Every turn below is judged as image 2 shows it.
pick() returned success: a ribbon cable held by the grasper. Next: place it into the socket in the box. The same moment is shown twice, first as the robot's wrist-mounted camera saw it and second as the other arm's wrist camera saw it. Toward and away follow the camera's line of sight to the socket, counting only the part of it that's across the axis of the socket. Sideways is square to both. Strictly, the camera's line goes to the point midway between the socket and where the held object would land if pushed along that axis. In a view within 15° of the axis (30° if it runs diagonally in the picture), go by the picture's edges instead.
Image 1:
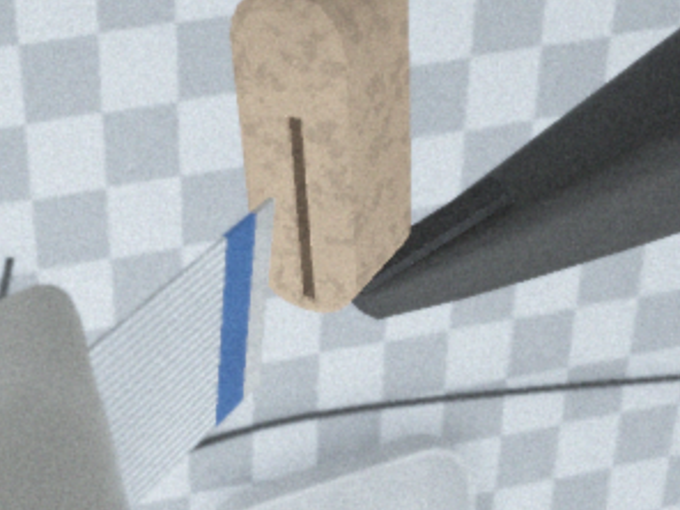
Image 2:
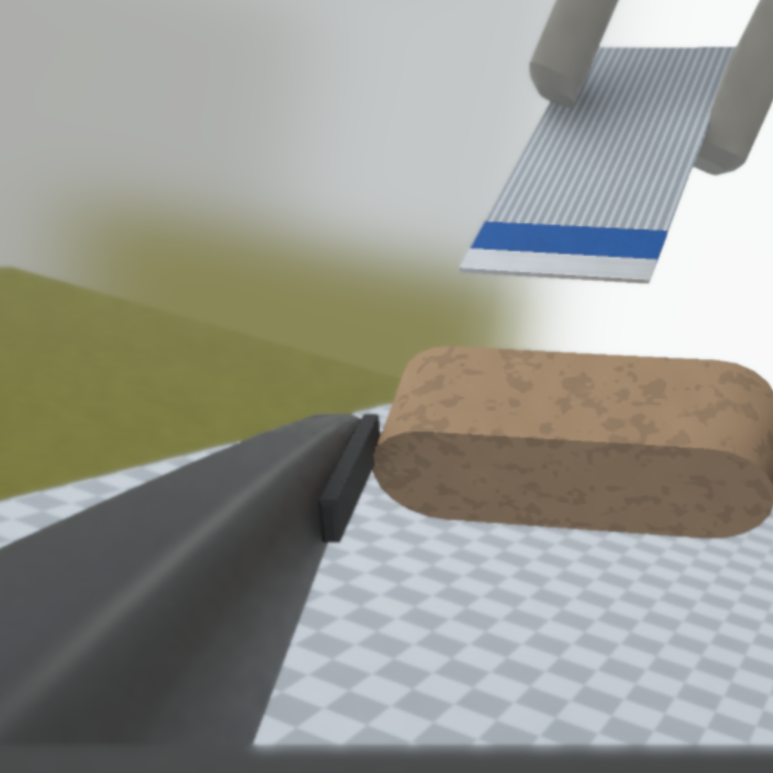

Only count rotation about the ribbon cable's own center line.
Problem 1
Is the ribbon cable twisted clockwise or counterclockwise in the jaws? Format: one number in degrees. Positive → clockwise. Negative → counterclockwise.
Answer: -28
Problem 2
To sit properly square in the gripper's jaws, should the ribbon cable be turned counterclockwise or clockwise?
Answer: clockwise
